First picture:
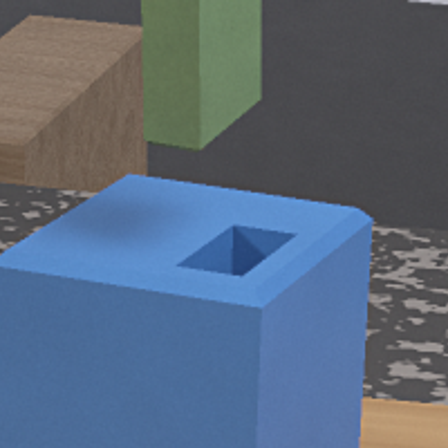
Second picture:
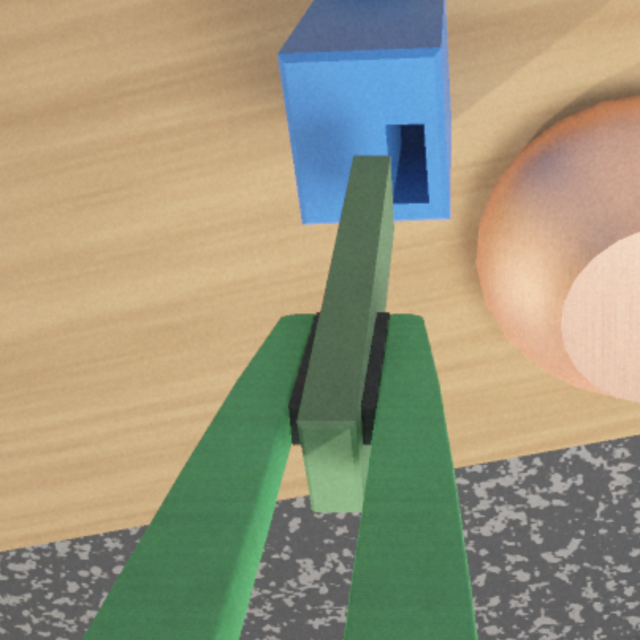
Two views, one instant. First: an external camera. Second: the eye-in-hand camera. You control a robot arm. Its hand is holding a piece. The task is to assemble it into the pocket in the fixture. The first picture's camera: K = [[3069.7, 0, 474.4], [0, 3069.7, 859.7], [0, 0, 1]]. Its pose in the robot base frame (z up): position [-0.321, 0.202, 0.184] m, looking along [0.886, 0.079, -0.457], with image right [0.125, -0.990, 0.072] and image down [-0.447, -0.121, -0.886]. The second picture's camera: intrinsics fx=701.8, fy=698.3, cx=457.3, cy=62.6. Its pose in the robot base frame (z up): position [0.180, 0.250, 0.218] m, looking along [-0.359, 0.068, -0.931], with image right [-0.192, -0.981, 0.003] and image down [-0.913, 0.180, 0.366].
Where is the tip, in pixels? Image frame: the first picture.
(203, 124)
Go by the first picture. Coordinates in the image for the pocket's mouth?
(237, 249)
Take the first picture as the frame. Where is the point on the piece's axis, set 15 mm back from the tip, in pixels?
(202, 18)
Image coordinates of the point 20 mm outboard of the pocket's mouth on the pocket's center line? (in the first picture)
(243, 107)
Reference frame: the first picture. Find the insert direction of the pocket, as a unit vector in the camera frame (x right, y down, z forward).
[-0.07, 0.89, 0.46]
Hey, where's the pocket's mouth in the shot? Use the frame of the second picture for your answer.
(407, 164)
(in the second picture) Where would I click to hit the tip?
(374, 191)
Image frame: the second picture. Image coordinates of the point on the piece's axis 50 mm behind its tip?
(346, 376)
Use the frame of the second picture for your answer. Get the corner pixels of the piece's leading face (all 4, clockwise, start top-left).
(357, 156), (387, 156), (391, 225), (362, 225)
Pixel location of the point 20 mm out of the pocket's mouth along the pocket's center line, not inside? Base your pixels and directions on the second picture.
(402, 208)
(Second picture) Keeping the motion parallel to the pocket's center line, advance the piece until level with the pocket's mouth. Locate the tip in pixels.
(381, 157)
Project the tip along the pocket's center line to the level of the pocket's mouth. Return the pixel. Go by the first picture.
(199, 239)
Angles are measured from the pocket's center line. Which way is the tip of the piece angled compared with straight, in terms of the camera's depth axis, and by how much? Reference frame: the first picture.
Away from the camera, 6°
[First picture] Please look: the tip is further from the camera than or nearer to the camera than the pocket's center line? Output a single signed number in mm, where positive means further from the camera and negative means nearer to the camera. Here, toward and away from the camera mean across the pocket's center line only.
4.4
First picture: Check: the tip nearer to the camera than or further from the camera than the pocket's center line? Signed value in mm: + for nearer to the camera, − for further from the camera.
-4.4
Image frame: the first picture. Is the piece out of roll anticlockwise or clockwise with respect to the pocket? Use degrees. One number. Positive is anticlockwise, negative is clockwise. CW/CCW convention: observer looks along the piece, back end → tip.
-2
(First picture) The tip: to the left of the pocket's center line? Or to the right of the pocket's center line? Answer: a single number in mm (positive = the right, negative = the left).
-5.4
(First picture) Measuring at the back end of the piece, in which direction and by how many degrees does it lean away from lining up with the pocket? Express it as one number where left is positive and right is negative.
+2°
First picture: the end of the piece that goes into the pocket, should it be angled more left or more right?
left
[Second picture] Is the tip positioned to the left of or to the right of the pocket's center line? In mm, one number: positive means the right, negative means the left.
-6.9
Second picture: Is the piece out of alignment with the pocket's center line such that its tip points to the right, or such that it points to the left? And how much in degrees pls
left, 1 deg
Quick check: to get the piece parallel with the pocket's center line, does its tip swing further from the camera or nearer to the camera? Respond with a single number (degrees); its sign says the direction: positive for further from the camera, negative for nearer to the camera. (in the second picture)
6
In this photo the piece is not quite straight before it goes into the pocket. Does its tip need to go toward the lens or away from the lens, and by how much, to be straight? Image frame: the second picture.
Away from the lens, 6°
